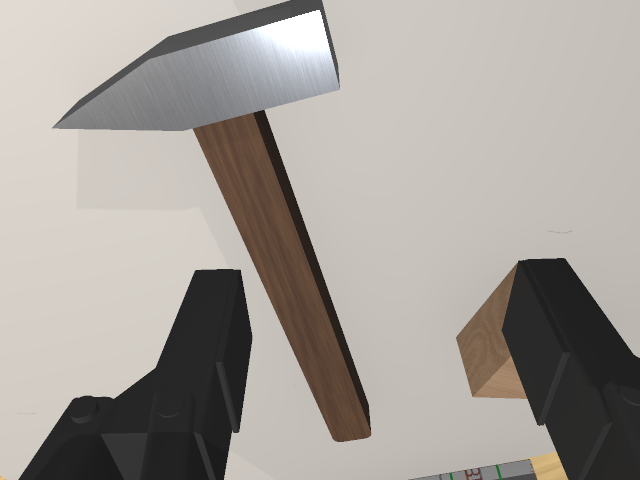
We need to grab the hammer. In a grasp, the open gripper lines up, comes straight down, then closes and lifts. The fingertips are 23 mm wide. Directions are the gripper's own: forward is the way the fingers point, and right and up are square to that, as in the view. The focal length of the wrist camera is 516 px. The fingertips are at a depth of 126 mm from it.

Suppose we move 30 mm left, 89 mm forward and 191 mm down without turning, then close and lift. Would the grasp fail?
Yes

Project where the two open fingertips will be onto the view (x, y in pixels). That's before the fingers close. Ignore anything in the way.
(255, 430) and (360, 428)

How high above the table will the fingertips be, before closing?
9 mm
